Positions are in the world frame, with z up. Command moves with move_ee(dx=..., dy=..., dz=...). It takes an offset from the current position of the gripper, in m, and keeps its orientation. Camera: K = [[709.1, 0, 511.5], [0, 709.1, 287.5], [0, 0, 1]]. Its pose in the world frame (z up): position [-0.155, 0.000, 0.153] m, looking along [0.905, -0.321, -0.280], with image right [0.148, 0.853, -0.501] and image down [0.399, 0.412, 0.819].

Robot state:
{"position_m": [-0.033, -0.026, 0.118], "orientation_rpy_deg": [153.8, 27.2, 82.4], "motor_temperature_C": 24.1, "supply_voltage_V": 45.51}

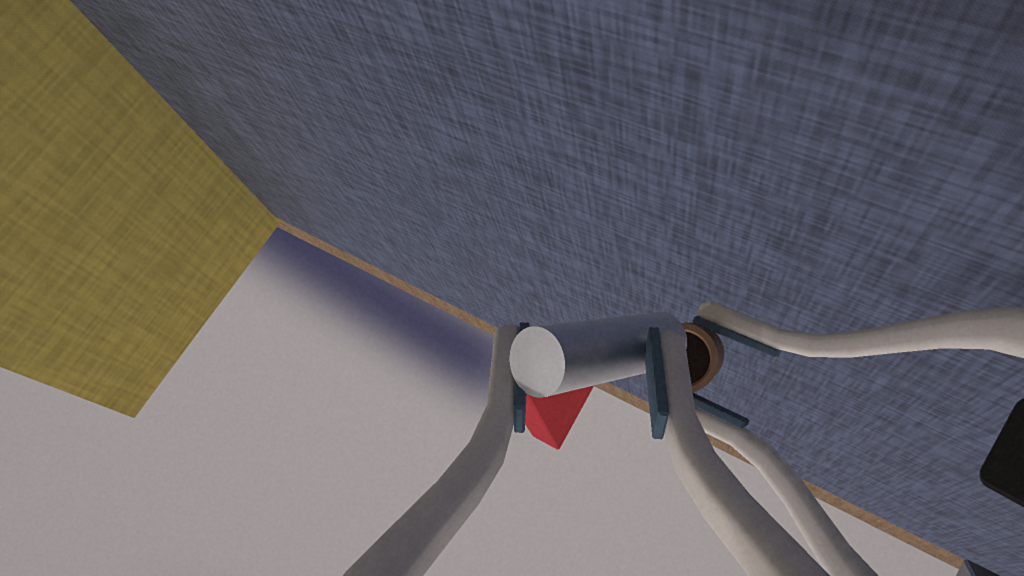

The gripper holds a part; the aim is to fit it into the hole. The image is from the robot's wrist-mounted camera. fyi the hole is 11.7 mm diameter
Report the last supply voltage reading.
45.51 V

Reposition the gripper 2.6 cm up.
move_ee(dx=0.000, dy=0.000, dz=0.026)
